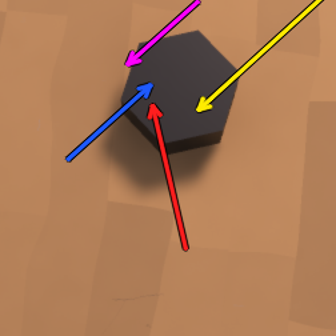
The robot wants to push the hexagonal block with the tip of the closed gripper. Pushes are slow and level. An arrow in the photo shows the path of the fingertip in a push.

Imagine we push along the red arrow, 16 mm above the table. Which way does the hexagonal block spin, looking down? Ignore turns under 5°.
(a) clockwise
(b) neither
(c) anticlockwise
a
